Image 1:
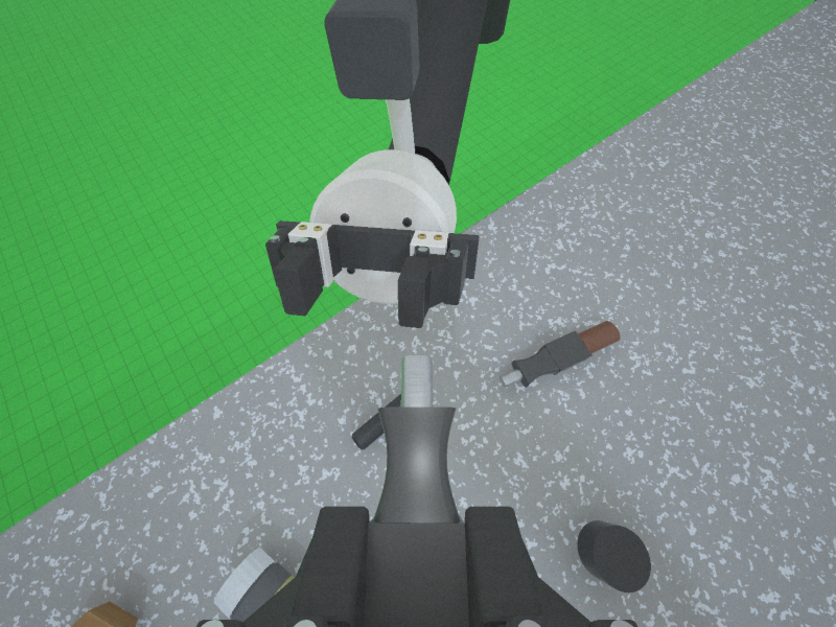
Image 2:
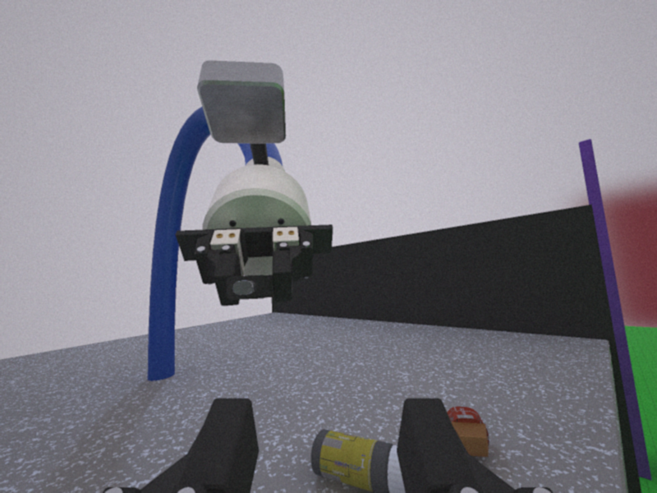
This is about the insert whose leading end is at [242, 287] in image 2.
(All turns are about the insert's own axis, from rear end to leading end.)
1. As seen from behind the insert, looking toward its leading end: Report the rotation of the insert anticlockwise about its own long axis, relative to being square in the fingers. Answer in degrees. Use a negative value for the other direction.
2
